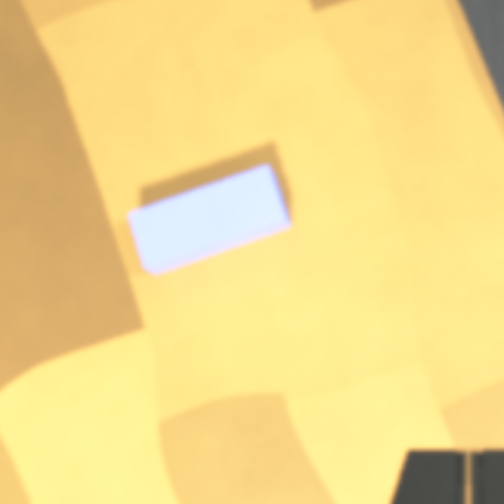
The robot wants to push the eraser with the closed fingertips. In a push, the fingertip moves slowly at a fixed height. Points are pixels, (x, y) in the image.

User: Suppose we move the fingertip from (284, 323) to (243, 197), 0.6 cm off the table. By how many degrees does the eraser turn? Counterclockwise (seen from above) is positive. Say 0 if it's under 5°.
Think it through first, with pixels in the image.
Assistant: In the image, it goes mostly up.
The center of mass is at (211, 219).
The push's line passes right of the center of mass.
Pushing up, right of the center of mass, turns it counterclockwise.
Answer: 43
